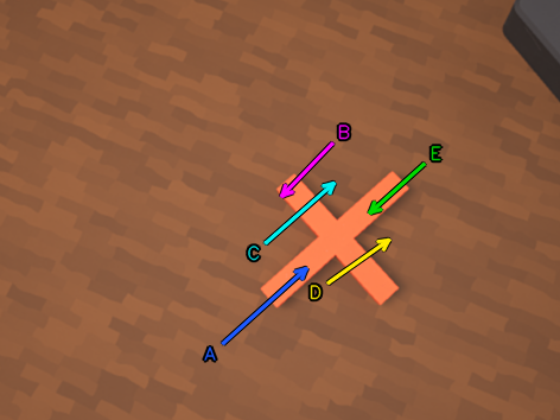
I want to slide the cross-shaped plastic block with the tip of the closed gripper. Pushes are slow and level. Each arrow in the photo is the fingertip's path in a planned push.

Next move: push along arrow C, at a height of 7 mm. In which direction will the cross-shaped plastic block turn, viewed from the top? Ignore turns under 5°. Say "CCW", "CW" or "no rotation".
CW
